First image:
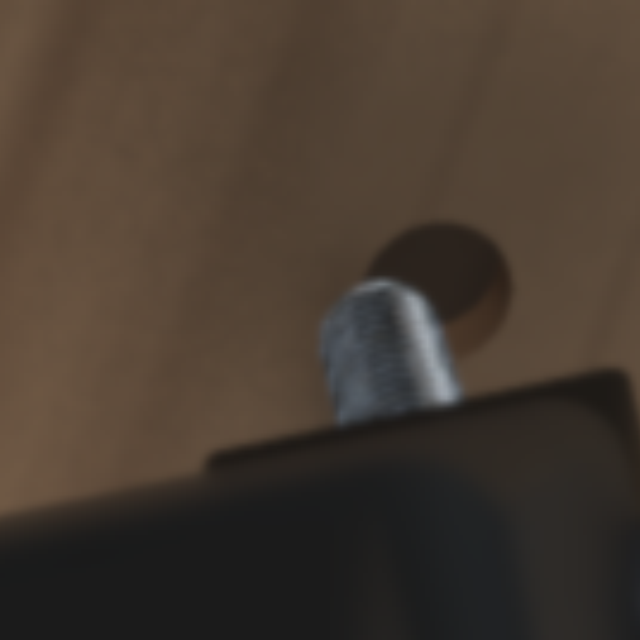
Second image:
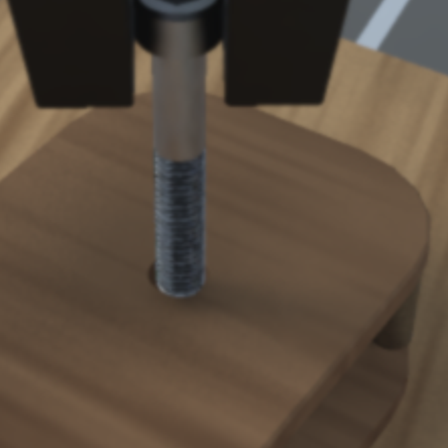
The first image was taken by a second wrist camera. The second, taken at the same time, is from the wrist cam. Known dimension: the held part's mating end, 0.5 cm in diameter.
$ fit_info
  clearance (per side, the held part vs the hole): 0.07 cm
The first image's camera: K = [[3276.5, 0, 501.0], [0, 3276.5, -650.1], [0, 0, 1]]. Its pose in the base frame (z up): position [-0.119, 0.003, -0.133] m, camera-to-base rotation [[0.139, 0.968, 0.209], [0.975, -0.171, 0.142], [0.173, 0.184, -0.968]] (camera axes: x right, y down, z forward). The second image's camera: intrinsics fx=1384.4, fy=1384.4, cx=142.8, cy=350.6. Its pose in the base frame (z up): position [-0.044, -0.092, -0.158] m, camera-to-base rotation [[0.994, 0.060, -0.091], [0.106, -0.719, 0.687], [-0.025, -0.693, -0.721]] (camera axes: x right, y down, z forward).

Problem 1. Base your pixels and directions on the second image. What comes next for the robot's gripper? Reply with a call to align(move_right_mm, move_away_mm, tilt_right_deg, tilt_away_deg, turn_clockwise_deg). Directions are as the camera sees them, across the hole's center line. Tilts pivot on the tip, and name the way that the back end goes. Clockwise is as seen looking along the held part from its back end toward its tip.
align(-0.2, 2.7, 0, 0, 0)
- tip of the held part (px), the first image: (378, 334)
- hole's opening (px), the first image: (436, 294)
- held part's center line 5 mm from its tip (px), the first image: (396, 395)
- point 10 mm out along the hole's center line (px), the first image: (477, 415)
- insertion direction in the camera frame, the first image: [-0.17, -0.18, 0.97]
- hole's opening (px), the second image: (178, 273)
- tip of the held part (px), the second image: (180, 282)
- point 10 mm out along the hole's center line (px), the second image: (177, 199)
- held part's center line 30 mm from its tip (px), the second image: (178, 29)
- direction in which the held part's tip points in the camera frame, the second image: [0.02, 0.69, 0.72]
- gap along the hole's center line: 1.4 mm
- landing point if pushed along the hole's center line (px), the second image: (180, 291)
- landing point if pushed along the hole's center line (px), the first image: (374, 318)
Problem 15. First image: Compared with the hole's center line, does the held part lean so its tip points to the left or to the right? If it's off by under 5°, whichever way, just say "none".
none
